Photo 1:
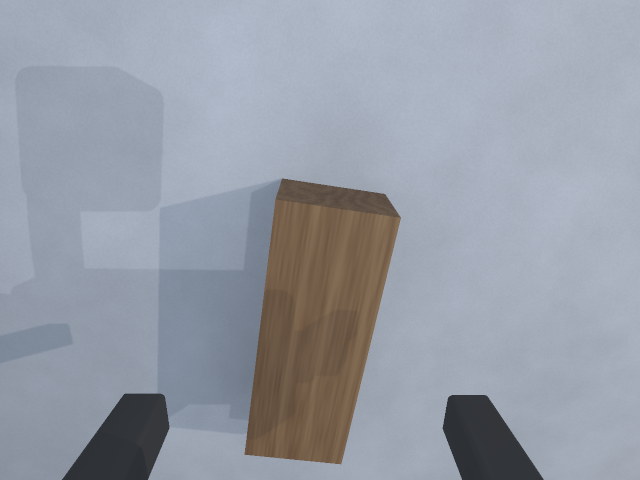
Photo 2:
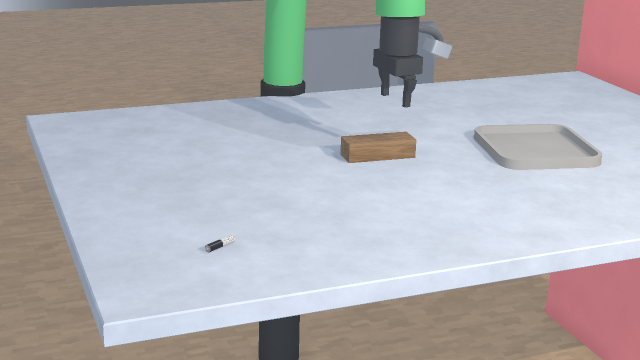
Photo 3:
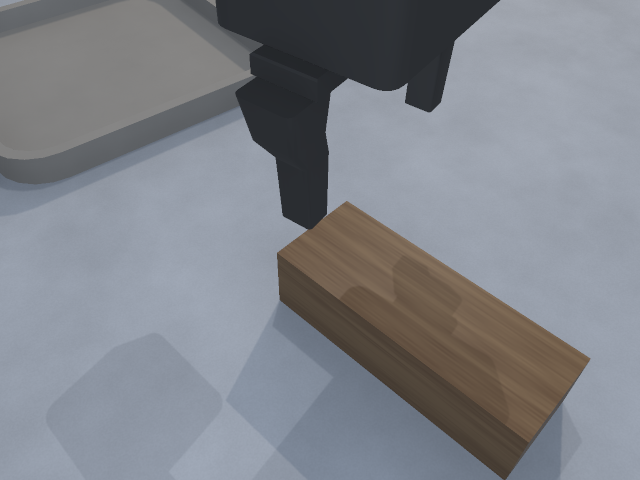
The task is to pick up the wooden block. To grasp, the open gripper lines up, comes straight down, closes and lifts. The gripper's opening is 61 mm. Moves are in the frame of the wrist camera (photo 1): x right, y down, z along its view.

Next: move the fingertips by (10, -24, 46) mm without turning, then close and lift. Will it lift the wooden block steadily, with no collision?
No

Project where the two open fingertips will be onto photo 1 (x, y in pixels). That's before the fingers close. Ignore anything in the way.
(250, 280) and (431, 282)

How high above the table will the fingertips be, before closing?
40 mm

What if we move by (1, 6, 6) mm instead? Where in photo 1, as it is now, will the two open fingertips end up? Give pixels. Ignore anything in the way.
(181, 427) and (441, 428)

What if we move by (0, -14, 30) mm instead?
(206, 319) and (413, 321)
